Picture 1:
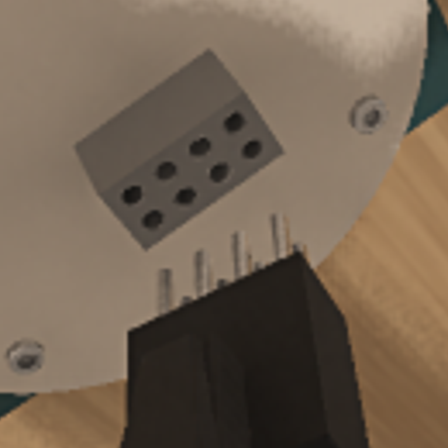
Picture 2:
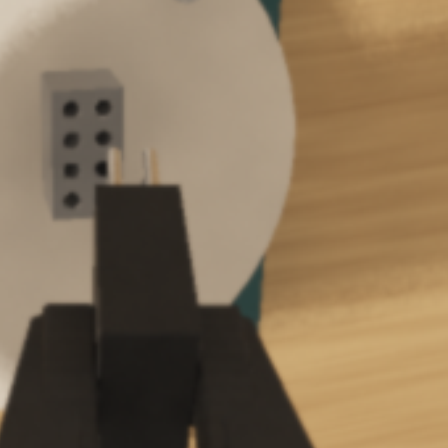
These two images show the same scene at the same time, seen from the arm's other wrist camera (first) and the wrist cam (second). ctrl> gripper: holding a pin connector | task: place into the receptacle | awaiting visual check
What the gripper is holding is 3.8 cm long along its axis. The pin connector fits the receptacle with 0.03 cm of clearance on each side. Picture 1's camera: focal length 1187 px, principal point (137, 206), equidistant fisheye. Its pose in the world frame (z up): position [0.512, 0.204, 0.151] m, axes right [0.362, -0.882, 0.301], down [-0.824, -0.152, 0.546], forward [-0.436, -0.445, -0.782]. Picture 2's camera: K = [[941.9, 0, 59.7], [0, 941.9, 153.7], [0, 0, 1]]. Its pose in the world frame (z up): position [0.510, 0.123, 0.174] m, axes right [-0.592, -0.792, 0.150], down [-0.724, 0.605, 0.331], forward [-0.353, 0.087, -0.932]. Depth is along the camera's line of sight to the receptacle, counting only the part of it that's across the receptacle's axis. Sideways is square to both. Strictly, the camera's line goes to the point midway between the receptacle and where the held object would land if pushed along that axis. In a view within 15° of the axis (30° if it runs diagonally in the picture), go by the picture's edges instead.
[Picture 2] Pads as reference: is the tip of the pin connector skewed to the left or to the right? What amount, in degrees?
0°

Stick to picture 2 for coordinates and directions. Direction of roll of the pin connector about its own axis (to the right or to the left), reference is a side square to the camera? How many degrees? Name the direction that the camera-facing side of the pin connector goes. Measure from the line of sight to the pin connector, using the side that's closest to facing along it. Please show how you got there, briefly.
Across its tip, its midline runs from (106, 195) to (153, 196)
Square to the camera, that would run from (106, 197) to (153, 194)
So it's rolled about 6° to the right
Answer: 6° right

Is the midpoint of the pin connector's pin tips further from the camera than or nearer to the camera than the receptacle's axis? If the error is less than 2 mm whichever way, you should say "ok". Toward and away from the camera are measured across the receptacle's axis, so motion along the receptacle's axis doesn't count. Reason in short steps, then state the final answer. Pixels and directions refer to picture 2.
Picture 2: tip at (129, 196), receptacle at (87, 155)
Picture 1: tip at (231, 262), receptacle at (193, 173)
Let g be the gap along the axis, d the offset away from picture 2's camera, and s the offset to the right in picture 2
s ≈ 2.5 mm
In picture 2 it looks 8.2 mm out along the axis: 0.38 g + 0.93 d - 0.02 s = 8.2
In picture 1 it looks 11.2 mm out along the axis: 0.62 g + 0.4 d + 0.67 s = 11.2
Solving: g = 13.1 mm, d = 3.5 mm
Answer: Further

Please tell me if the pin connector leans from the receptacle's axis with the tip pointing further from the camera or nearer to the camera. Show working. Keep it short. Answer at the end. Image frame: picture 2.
Tip at (129, 196)
30 mm back along its center line: (142, 347)
If it were straight, that would be at (185, 291)
The difference has a component of 35.3 px further from the camera
At about 7.18 px/mm, that's 35.3 / 7.18 = 4.9 mm
Its back end leans asin(4.9 / 30) = 9° that way, so its tip points nearer to the camera
Answer: Nearer

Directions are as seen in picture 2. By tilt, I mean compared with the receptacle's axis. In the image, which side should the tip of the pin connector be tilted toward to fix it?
Left

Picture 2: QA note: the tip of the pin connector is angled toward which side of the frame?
Right
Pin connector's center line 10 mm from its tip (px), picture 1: (236, 317)
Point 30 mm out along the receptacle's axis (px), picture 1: (290, 324)
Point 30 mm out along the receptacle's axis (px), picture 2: (129, 232)
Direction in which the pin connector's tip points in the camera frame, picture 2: [0.01, -0.58, 0.82]
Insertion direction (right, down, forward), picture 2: [-0.15, -0.33, 0.93]
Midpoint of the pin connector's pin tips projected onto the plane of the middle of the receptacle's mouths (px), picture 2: (112, 166)
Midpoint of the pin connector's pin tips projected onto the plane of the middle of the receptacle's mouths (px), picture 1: (194, 203)
